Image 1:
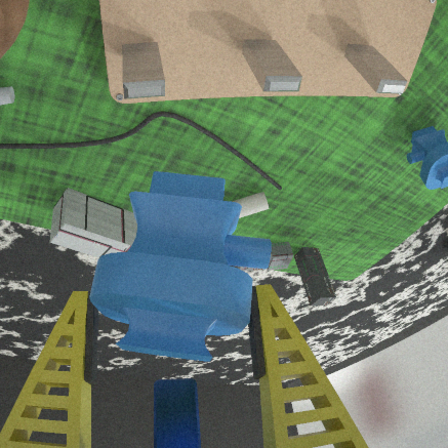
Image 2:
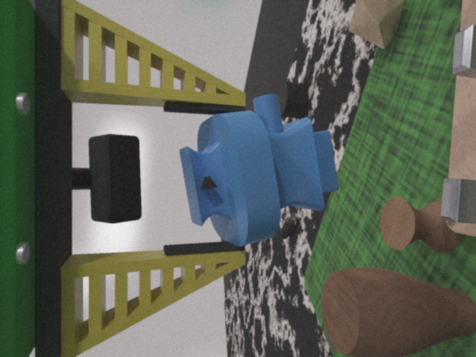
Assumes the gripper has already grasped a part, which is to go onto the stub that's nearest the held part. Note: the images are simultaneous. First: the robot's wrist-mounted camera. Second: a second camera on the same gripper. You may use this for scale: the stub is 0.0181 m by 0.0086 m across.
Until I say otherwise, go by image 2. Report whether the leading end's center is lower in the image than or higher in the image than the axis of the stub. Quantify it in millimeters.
11.0 mm higher

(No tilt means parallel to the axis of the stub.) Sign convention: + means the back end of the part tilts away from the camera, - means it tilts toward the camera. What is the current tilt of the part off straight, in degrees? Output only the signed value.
-13

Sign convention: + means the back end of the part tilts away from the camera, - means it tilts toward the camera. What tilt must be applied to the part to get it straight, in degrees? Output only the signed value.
+13

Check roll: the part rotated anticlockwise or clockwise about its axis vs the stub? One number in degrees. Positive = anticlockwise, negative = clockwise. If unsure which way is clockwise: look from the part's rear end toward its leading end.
+1

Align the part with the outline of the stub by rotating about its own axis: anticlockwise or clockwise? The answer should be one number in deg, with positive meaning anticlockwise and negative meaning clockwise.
-1

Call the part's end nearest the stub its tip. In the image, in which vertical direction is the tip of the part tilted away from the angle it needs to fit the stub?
Up

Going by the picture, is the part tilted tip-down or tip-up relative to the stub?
tip-up
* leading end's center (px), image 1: x=188, y=185
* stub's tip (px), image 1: x=144, y=91
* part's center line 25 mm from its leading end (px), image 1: x=178, y=256
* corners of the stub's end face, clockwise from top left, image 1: x=127, y=88, x=160, y=86, x=161, y=95, x=128, y=97
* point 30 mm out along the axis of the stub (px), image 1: x=149, y=135
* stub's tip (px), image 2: x=446, y=199
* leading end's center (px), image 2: x=324, y=161
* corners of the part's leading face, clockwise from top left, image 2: x=309, y=134, x=330, y=129, x=339, y=190, x=318, y=189
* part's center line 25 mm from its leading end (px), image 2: x=267, y=171
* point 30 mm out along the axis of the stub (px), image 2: x=382, y=194
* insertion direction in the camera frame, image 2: [0.98, 0.08, 0.18]
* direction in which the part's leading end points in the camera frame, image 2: [0.91, -0.17, 0.37]
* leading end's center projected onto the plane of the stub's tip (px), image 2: x=449, y=173
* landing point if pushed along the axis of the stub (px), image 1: x=170, y=91

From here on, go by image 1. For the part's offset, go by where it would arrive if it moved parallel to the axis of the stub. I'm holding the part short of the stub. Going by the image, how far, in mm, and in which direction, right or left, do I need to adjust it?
10.9 mm, left

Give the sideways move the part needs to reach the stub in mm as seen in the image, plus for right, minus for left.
-10.9 mm

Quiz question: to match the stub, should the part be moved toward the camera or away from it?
Toward it

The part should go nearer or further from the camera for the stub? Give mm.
Nearer, 1.6 mm.
